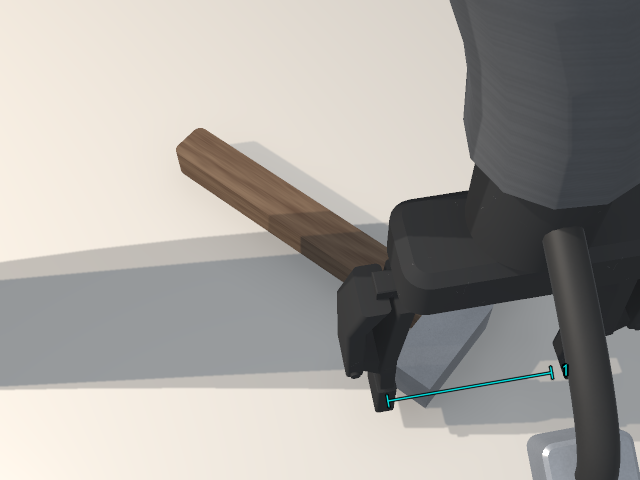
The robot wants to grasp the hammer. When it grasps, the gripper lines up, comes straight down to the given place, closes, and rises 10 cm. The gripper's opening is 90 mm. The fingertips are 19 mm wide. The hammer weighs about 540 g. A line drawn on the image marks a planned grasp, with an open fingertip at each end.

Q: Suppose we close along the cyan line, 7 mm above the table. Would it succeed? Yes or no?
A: No
